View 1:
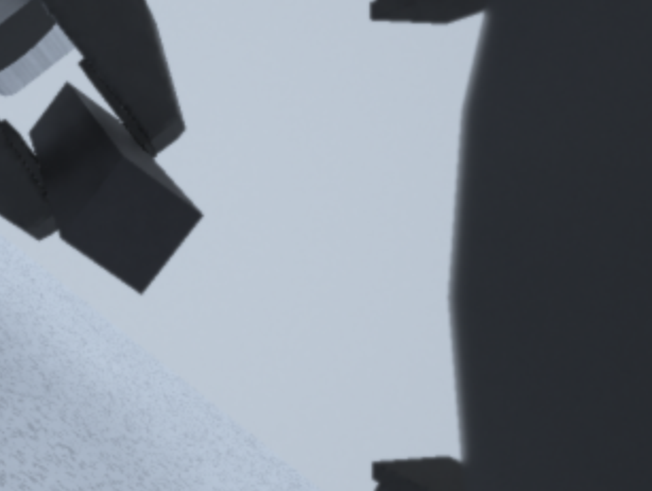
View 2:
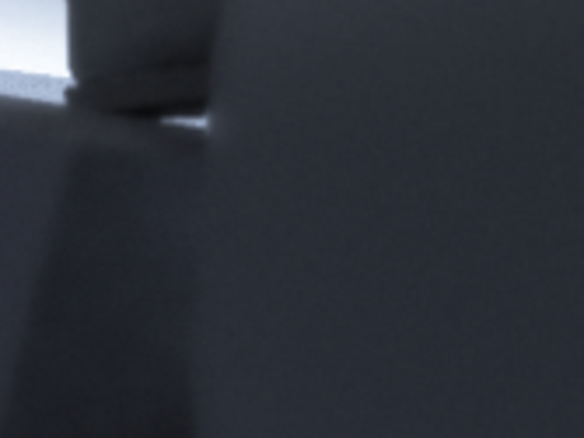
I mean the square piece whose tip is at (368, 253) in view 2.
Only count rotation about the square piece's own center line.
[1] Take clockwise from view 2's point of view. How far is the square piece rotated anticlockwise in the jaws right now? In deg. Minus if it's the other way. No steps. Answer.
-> -16
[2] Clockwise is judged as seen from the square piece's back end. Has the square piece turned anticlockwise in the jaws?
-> No
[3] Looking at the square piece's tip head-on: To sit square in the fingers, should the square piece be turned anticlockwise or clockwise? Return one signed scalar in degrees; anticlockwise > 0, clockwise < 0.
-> -16
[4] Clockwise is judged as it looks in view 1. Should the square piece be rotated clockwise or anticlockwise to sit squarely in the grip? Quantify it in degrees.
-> Clockwise, 16 deg
